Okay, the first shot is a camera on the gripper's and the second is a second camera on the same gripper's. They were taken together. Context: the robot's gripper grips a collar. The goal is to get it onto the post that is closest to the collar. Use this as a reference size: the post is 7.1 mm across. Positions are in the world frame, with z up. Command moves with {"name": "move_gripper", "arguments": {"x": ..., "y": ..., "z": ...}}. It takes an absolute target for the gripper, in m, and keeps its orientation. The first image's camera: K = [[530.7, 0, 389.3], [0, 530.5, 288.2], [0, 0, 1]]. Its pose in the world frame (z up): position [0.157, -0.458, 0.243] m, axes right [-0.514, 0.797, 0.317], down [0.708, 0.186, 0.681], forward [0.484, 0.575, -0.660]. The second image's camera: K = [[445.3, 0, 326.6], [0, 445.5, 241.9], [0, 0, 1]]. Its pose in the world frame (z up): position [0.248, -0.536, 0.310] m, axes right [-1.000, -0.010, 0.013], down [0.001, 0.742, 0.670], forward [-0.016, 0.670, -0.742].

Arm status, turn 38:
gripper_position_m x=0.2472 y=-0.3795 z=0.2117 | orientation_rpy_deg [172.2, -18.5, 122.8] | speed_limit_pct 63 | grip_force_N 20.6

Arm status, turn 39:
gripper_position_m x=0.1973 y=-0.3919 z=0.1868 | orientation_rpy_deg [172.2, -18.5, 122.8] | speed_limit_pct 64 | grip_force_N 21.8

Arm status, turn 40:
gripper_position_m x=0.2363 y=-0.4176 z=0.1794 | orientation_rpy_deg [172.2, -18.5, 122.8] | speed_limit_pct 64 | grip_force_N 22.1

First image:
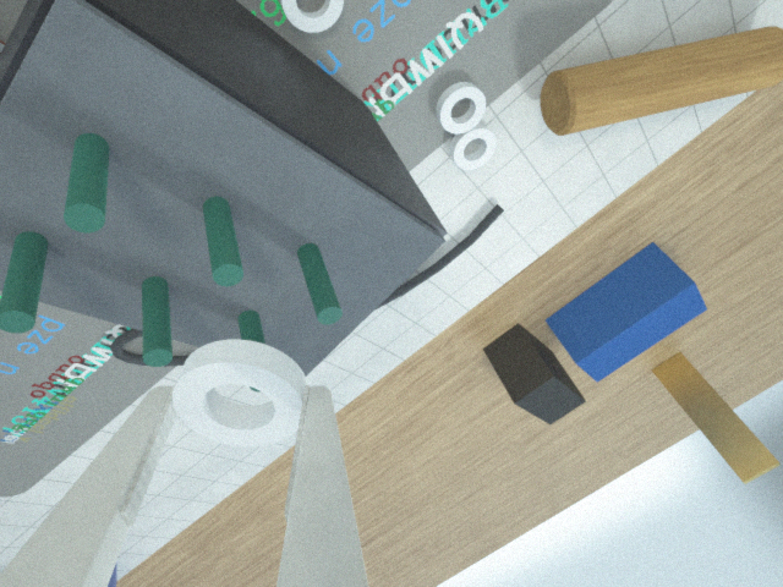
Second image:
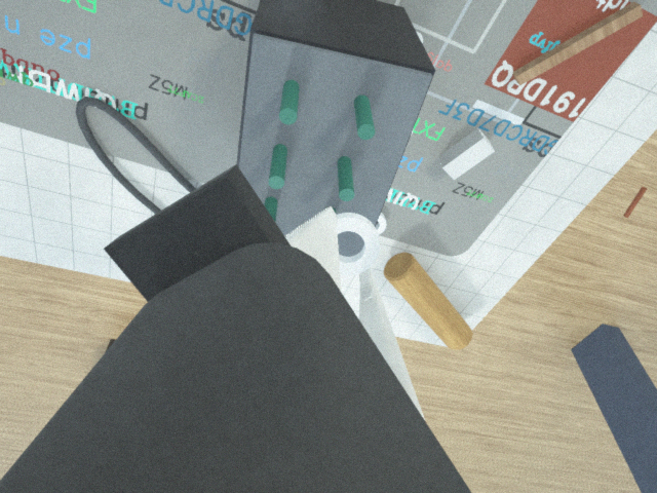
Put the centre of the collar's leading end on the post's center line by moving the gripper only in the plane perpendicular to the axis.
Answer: {"name": "move_gripper", "arguments": {"x": 0.2354, "y": -0.4178, "z": 0.1794}}
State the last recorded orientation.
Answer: [172.2, -18.5, 122.8]
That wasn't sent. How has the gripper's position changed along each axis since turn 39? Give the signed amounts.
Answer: x=0.0390 y=-0.0257 z=-0.0074
